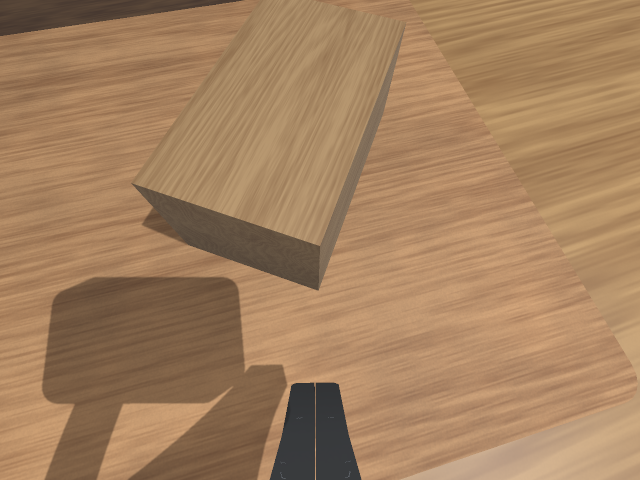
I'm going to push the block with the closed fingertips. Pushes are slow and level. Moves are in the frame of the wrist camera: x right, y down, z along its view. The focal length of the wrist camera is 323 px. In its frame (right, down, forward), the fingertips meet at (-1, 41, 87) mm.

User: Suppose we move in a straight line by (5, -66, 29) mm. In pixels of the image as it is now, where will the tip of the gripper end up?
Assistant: (329, 171)

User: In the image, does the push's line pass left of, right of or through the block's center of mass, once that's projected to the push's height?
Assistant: Right of it

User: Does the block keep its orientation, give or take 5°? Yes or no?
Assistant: No

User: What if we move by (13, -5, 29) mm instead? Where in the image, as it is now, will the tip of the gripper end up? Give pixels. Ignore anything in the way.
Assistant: (353, 341)

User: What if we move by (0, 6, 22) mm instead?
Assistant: (316, 379)

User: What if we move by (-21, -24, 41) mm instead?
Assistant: (264, 284)

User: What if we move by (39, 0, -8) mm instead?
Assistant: (472, 407)
